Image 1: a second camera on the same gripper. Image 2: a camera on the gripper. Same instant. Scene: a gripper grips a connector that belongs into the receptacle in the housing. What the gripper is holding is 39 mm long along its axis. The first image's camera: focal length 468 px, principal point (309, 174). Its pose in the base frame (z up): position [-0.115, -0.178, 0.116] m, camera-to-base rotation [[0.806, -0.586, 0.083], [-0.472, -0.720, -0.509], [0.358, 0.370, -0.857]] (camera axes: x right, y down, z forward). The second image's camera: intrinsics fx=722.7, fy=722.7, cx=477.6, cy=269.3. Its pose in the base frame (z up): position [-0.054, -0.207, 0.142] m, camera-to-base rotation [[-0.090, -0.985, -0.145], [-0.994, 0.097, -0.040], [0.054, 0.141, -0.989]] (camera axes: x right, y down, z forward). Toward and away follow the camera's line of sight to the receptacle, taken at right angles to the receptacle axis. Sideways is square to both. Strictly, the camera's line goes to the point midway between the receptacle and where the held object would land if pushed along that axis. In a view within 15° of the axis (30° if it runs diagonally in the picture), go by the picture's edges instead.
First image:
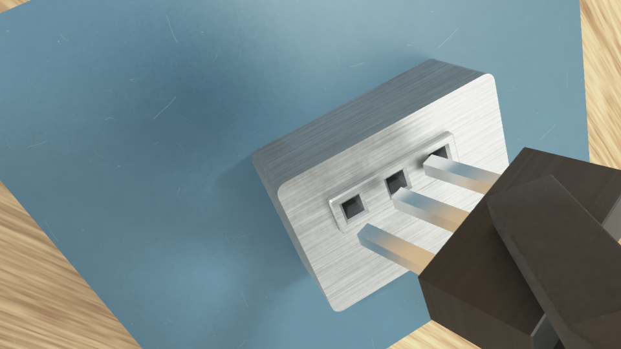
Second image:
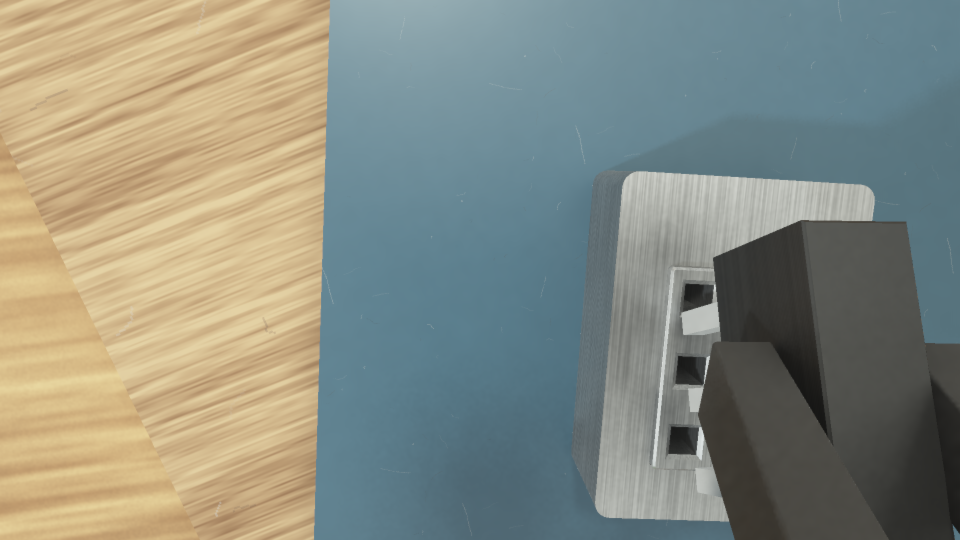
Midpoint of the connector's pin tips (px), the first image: (397, 197)
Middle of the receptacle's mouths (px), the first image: (398, 183)
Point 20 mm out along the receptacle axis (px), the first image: (451, 222)
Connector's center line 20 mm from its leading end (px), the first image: (479, 229)
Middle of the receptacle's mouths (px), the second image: (692, 372)
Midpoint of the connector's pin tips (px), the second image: (699, 400)
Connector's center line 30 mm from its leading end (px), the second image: (822, 394)
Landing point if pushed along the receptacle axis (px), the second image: (689, 390)
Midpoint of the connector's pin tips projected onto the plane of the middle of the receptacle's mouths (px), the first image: (386, 189)
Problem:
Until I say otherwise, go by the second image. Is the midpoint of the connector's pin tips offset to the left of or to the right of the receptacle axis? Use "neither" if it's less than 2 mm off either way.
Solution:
neither
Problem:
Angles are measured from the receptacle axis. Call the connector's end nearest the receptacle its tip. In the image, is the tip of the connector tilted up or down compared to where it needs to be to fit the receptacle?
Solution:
down
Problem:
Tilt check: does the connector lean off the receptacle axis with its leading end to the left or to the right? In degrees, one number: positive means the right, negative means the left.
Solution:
-7
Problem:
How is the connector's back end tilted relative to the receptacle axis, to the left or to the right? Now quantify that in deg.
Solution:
Right, 7°
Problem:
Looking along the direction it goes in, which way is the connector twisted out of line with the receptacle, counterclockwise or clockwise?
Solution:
It's twisted 3° counterclockwise out of line.
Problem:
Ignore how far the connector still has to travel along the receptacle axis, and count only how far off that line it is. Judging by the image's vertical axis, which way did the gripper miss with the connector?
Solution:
Down
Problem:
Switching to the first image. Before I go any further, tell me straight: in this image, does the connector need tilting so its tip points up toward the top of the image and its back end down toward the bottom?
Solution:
Yes
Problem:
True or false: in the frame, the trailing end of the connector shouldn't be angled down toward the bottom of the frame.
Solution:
False
